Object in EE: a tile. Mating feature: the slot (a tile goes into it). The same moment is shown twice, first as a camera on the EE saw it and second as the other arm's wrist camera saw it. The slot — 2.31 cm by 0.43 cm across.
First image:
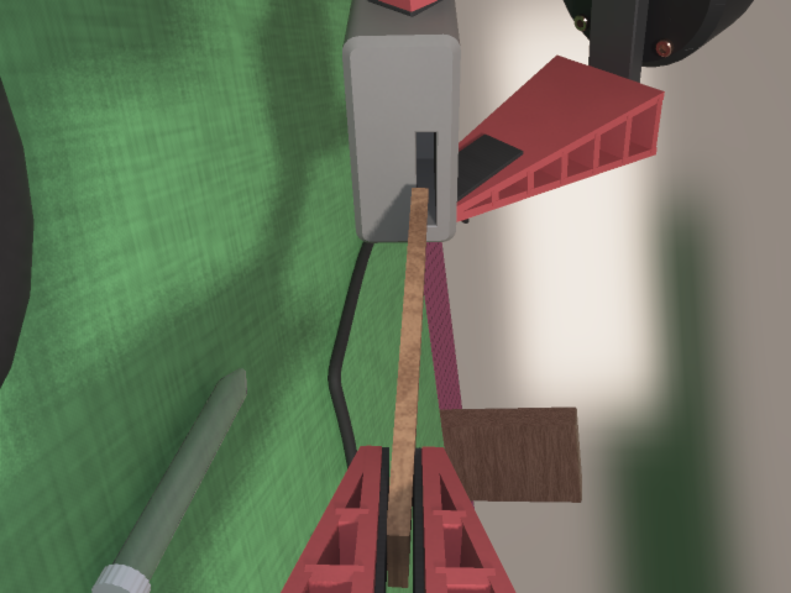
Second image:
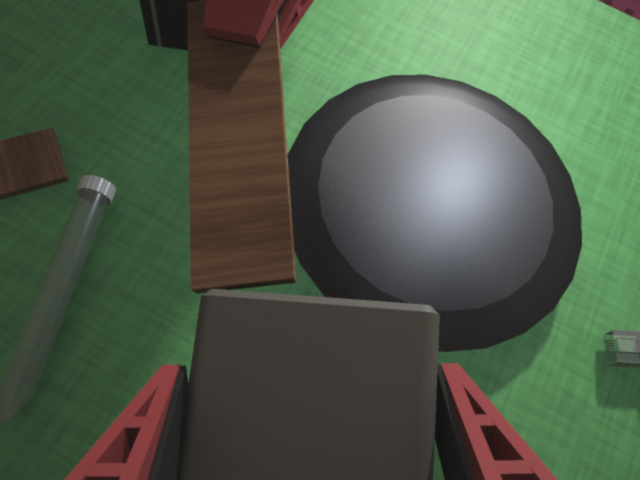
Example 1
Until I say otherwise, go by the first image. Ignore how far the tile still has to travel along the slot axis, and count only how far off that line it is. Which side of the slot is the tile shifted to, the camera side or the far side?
The far side, 10 mm.
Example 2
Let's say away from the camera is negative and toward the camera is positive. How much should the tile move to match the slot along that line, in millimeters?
+10 mm
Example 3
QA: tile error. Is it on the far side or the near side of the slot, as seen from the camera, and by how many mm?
Far side, 10 mm
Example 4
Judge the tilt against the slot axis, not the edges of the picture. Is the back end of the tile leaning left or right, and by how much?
Left, 3°
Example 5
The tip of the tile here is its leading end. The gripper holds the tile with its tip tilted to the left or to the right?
The tip is tilted to the right.
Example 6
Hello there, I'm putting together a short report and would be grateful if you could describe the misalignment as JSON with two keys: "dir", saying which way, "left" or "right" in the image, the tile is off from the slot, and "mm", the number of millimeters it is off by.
{"dir": "left", "mm": 2}
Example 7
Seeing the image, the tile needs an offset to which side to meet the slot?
The right
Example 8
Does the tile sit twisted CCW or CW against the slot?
It sits twisted 2° CW.
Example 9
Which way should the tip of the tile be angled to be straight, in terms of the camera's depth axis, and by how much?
Away from the camera, 10°
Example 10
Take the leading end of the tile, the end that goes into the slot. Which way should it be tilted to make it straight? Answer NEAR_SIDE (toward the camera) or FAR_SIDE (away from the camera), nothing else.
FAR_SIDE
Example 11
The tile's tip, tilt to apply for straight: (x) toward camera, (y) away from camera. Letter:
y
